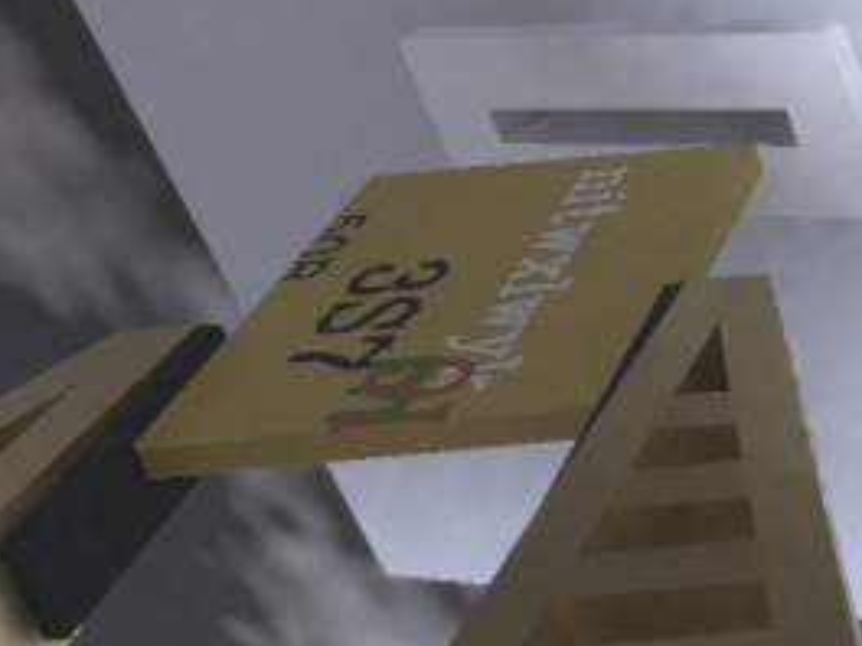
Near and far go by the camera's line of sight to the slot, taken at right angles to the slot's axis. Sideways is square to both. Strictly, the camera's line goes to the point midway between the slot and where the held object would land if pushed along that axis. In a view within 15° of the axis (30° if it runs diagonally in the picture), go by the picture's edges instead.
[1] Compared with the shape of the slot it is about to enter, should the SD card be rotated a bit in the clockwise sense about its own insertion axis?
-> No
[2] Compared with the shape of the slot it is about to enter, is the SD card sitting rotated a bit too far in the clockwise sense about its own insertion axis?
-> Yes
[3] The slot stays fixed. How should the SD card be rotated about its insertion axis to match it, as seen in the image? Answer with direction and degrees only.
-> counterclockwise 5 degrees
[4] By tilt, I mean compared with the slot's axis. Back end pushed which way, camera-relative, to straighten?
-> Away from the camera.
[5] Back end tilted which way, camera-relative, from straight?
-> Toward the camera.
